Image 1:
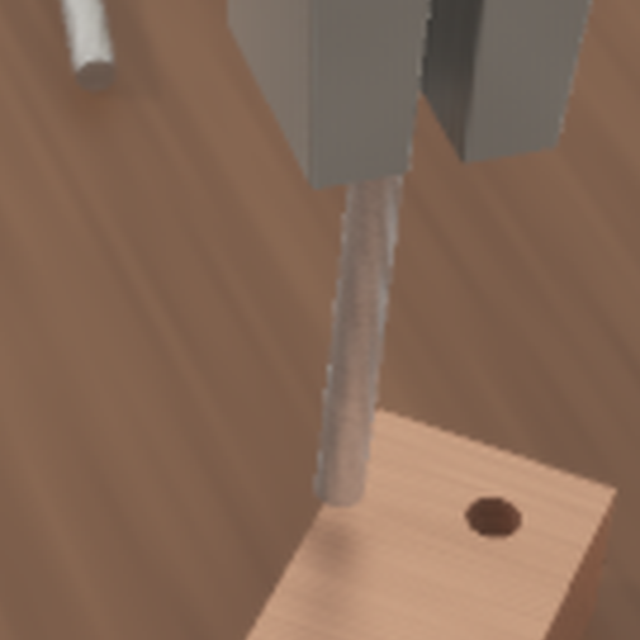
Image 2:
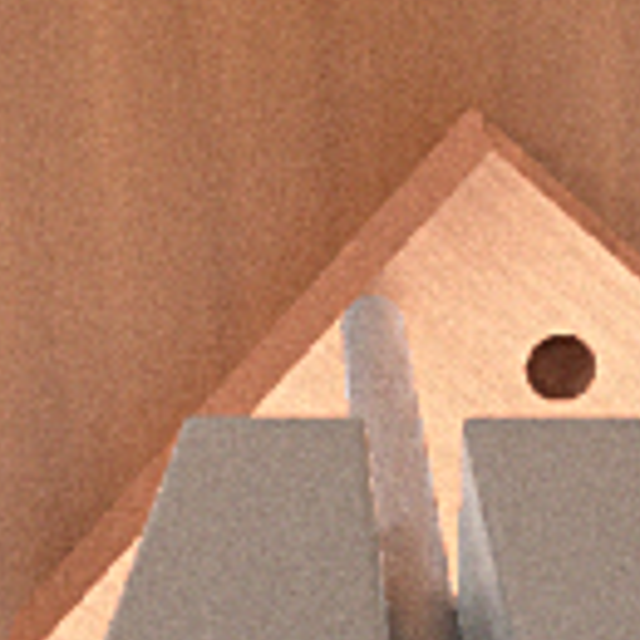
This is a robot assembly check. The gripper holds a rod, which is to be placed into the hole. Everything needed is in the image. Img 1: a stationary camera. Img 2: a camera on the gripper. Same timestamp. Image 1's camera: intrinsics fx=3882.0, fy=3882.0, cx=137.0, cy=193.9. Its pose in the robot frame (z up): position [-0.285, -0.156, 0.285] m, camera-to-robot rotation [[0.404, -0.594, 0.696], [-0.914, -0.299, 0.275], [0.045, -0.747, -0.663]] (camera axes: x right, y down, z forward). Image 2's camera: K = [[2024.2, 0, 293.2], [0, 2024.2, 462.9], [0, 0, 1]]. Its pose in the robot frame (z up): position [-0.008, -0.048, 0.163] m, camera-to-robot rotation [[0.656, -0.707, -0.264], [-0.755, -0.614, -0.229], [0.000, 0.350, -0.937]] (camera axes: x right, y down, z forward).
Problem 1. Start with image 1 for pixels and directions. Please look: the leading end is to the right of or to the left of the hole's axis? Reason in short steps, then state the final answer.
Leading end at (339, 490), hole at (493, 517)
Gap along the axis ≈ 3.3 mm
Pushed straight in, it lands at (337, 513)
Its miss has a component of 155.4 px to the left
Scale that way ≈ 10.48 px/mm
Offset = 155.4 / 10.48 = 14.8 mm
=> Left
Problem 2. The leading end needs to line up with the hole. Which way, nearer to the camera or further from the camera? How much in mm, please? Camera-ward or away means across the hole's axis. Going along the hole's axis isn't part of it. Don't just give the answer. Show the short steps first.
Image 1: leading end at (339, 490), hole at (493, 517)
Image 2: leading end at (372, 326), hole at (560, 368)
Let g be the gap along the axis, d the offset away from image 1's camera, and s the offset to the right in image 1
s ≈ -14.8 mm
In image 1 it looks 0.3 mm out along the axis: 0.7 g + 0.72 d + 0.02 s = 0.3
In image 2 it looks -8.0 mm out along the axis: 0.33 g - 0.62 d + 0.71 s = -8.0
Solving: g = 3.2 mm, d = -2.3 mm
=> 2.3 mm further
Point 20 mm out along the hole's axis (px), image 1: (516, 367)
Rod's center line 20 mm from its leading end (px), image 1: (357, 338)
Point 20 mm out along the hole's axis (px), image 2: (598, 460)
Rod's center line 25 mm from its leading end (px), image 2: (387, 442)
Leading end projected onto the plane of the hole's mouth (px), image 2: (371, 313)
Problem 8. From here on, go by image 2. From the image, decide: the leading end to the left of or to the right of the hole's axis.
Left
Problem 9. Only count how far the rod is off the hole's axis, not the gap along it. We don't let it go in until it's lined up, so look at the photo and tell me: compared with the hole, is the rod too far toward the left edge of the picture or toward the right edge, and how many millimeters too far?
Toward the left edge, 12.6 mm
